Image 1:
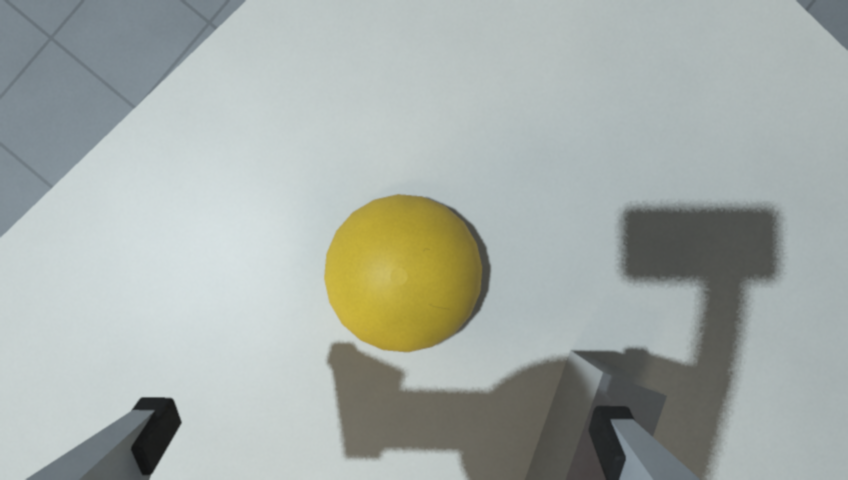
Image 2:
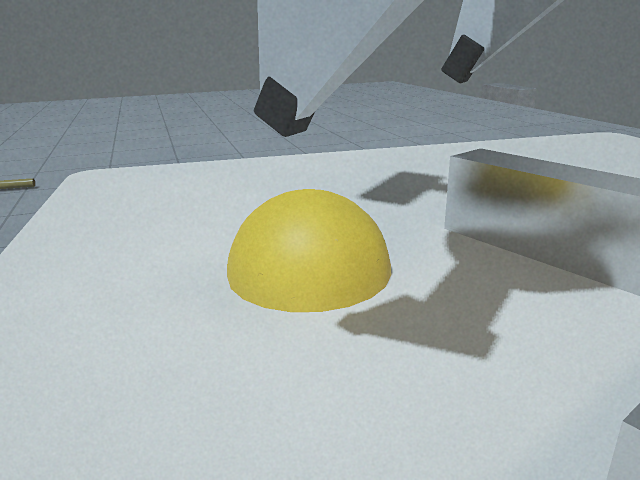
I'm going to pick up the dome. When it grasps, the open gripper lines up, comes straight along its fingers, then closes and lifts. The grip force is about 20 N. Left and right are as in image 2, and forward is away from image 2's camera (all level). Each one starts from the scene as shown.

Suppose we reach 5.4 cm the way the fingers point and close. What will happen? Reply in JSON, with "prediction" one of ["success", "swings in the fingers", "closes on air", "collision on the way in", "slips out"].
{"prediction": "slips out"}

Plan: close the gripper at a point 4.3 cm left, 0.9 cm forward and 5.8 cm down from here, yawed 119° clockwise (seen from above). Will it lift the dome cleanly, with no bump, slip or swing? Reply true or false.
false

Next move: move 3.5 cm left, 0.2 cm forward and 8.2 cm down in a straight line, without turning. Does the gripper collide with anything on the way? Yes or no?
Yes
